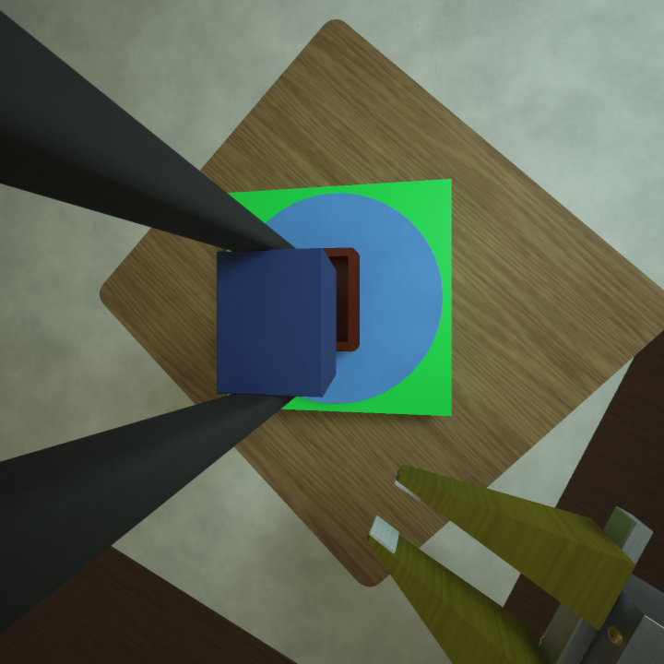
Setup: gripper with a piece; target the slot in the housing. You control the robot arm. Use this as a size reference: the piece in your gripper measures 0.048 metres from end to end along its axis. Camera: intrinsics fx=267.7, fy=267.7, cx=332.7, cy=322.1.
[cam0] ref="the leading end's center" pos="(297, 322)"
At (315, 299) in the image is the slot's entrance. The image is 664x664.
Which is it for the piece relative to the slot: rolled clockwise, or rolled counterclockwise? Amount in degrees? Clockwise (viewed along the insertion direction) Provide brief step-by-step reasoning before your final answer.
Across its leading end, its midline runs from (297, 372) to (297, 272)
Matched to the slot, that would run from (297, 372) to (297, 272)
So it's rolled about 0°
Final answer: 0°
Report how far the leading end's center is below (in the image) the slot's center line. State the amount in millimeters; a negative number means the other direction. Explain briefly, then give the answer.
Leading end at (297, 322), slot at (315, 299)
Gap along the axis ≈ 35.4 mm
Pushed straight in, it lands at (310, 322)
Its miss has a component of 23.2 px down in the image
Scale that way ≈ 1.39 px/mm
Offset = 23.2 / 1.39 = 16.7 mm
Final answer: 16.7
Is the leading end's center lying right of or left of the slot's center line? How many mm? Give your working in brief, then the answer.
Leading end at (297, 322), slot at (315, 299)
Gap along the axis ≈ 35.4 mm
Pushed straight in, it lands at (310, 322)
Its miss has a component of 5.2 px left
Scale that way ≈ 1.37 px/mm
Offset = 5.2 / 1.37 = 3.8 mm
Final answer: 3.8 mm left
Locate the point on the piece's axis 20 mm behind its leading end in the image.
(288, 322)
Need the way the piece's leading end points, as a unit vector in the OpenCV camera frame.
[0.13, 0.00, 0.99]
